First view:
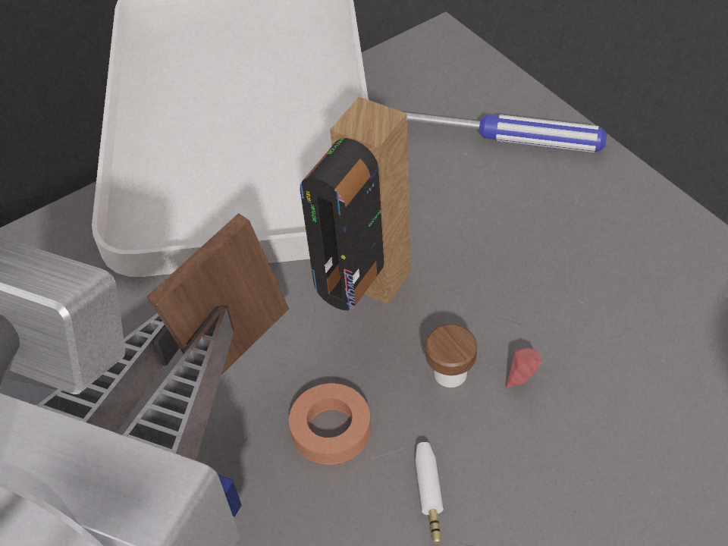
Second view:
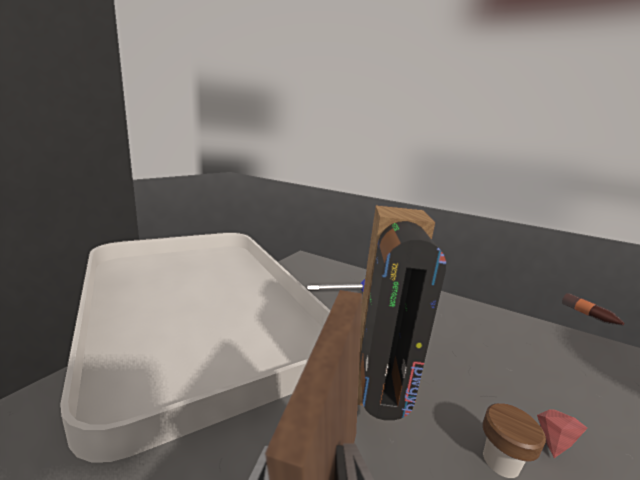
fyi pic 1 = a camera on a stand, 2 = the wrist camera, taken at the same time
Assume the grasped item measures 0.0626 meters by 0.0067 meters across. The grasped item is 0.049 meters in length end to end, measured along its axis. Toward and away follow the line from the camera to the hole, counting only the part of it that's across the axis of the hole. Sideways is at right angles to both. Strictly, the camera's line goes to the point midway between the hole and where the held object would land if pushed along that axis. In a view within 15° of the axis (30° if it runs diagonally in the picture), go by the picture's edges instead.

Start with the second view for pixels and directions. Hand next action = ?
Tilt the grasped item's tail end 14° to the right and 4° nearer to the camera, pivoting on its leading end. Roll it 5° clockwise, as seen from its tail end. Shift the grasped item 19.9 mm to the right and 5.2 mm further from the camera. Then guide it straight in.
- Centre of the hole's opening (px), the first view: [330, 251]
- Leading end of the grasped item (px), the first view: [265, 263]
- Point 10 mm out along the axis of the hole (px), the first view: [317, 267]
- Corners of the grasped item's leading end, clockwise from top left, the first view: [238, 212], [249, 220], [289, 308], [279, 301]
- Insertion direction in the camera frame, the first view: [0.51, -0.68, 0.53]
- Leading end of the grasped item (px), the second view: [349, 369]
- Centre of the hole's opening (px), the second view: [401, 342]
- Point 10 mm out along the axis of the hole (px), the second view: [406, 360]
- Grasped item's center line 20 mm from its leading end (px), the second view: [333, 423]
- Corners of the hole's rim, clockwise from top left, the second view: [406, 267], [426, 270], [397, 406], [380, 404]
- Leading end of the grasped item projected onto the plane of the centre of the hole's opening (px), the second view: [349, 335]
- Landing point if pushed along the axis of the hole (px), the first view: [289, 234]
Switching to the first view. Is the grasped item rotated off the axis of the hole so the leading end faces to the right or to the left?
Right
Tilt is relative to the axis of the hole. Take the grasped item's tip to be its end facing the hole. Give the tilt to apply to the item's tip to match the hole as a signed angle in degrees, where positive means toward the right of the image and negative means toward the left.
-7°
